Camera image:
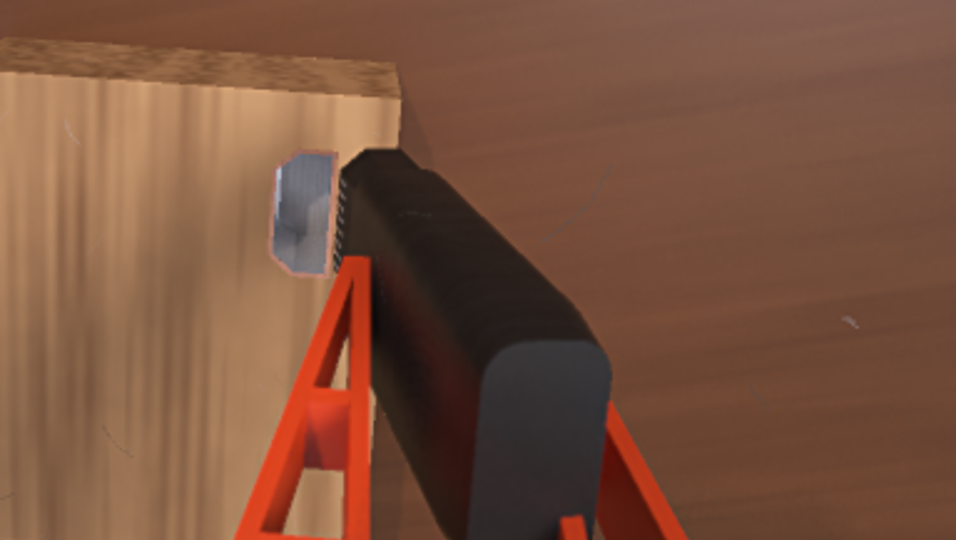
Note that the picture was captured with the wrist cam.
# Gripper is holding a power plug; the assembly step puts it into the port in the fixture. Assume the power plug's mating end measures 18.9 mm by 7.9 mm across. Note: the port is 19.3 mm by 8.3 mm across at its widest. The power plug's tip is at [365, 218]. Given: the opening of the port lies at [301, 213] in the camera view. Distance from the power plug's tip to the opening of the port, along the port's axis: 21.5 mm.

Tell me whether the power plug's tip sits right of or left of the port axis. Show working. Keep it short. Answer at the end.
Tip at [365, 218], port at [301, 213]
Gap along the axis ≈ 21.5 mm
Pushed straight in, it lands at [363, 162]
Its miss has a component of 59.5 px right
Scale that way ≈ 6.67 px/mm
Offset = 59.5 / 6.67 = 8.9 mm
Answer: Right
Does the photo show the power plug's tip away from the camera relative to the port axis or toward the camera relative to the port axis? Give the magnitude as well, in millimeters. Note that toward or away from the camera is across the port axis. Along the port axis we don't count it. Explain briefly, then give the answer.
Tip at [365, 218], port at [301, 213]
Gap along the axis ≈ 21.5 mm
Pushed straight in, it lands at [363, 162]
Its miss has a component of 54.0 px toward the camera
Scale that way ≈ 6.26 px/mm
Offset = 54.0 / 6.26 = 8.6 mm
Answer: Toward, 8.6 mm
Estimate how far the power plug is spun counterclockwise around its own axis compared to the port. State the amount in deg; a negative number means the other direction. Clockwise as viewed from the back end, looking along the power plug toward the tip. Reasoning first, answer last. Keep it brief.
Across its tip, its midline runs from [336, 218] to [395, 218]
Matched to the port, that would run from [336, 218] to [395, 218]
So it's rolled about 0°
Answer: 0
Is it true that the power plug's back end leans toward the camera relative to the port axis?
Yes
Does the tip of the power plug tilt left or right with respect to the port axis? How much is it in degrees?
Left, 13°
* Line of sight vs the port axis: 22°
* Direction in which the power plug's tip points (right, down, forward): [-0.17, -0.20, 0.97]
